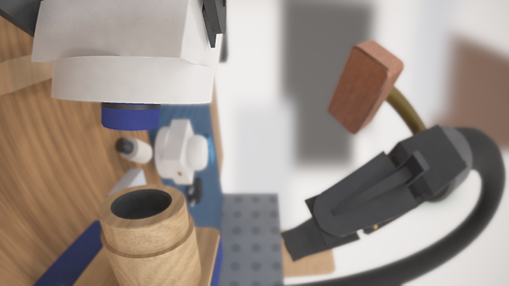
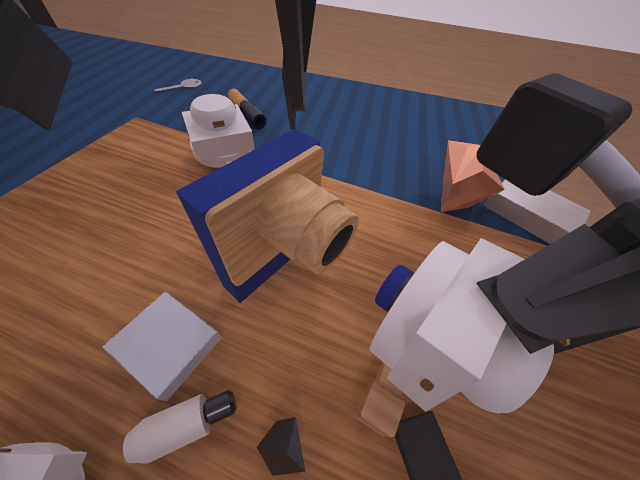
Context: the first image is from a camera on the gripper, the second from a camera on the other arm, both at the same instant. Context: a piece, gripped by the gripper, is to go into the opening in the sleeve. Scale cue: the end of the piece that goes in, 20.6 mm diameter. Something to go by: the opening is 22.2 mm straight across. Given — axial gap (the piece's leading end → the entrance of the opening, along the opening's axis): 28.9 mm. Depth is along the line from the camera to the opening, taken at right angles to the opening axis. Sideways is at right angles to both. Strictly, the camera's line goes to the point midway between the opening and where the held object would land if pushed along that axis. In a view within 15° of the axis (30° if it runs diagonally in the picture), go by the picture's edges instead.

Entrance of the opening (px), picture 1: (140, 202)
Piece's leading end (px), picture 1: (130, 125)
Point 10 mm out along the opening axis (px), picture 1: (136, 177)
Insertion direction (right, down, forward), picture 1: [0.00, 0.97, 0.25]
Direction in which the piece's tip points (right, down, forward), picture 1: [-0.12, 0.97, 0.21]
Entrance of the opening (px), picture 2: (337, 245)
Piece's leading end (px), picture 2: (387, 283)
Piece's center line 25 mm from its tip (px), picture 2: (441, 319)
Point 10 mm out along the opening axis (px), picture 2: (354, 257)
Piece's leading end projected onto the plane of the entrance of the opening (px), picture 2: (336, 246)
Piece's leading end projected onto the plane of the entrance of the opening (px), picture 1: (141, 201)
